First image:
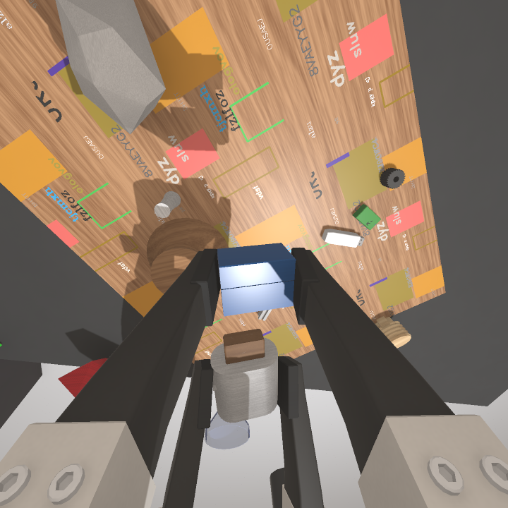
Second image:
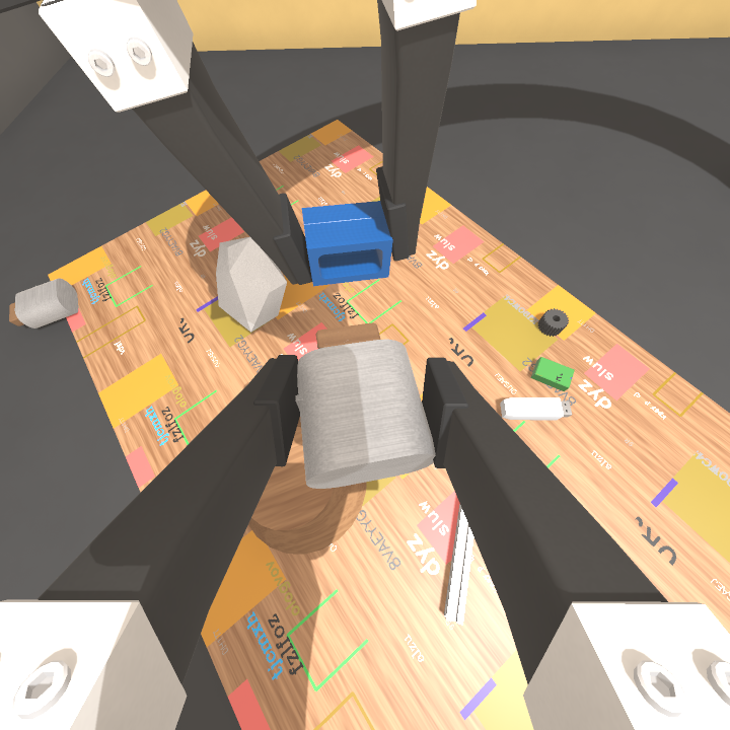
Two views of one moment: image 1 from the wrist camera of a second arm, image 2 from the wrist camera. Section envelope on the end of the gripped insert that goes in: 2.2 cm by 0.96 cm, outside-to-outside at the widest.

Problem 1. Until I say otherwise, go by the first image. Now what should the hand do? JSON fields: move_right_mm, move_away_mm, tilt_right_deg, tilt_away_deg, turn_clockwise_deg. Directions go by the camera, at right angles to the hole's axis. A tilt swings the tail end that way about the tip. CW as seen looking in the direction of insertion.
{"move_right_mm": 7.0, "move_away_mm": -5.2, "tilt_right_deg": 0, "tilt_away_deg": 1, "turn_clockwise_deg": 0}
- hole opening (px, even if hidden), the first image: (255, 298)
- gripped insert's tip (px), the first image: (243, 336)
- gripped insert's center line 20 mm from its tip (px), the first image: (245, 364)
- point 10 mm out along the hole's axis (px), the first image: (255, 315)
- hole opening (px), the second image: (351, 264)
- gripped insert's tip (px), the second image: (346, 333)
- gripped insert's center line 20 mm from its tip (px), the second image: (355, 381)
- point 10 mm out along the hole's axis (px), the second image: (355, 283)
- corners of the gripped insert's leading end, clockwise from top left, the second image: (316, 330), (375, 322), (374, 336), (319, 344)
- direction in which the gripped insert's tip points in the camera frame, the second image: [-0.19, -0.84, 0.51]
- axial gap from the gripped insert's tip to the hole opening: 28 mm
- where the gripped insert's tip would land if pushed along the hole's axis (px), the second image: (336, 277)
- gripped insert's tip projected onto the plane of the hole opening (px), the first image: (240, 293)
